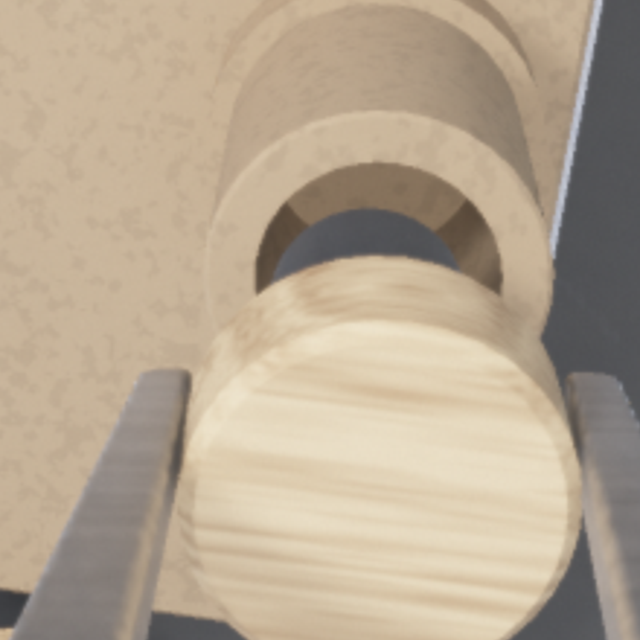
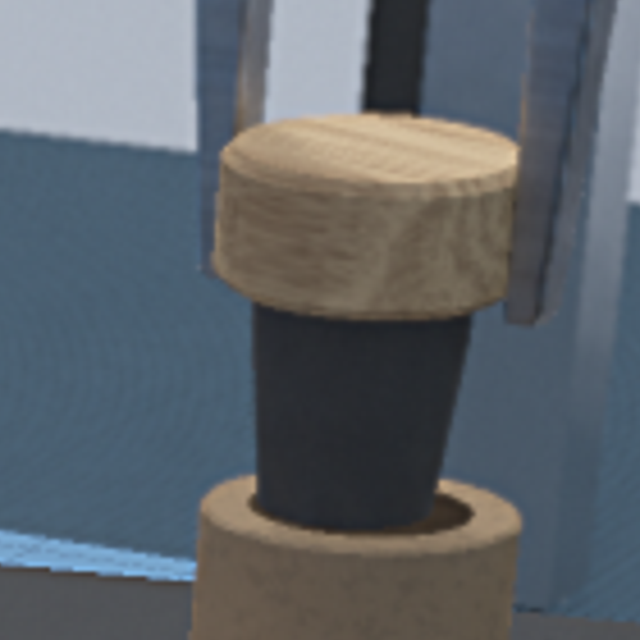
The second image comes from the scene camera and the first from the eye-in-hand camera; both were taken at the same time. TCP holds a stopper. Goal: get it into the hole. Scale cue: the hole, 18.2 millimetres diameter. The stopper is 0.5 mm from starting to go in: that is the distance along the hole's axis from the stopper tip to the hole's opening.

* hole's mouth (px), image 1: (378, 279)
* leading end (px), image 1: (367, 297)
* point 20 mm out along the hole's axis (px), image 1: (381, 406)
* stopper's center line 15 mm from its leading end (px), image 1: (373, 398)
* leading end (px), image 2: (345, 503)
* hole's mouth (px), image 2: (360, 507)
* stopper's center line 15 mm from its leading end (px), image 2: (361, 321)
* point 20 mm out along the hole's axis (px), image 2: (382, 262)
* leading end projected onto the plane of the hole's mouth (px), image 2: (344, 509)
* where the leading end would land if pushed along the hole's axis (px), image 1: (367, 295)

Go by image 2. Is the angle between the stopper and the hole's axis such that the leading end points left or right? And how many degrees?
0.3 degrees left

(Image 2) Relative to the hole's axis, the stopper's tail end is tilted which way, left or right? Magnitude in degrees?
0.3 degrees right

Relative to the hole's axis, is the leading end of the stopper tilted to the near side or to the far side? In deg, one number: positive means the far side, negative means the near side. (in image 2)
2.5

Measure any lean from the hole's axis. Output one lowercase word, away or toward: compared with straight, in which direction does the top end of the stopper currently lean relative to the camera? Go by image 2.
toward
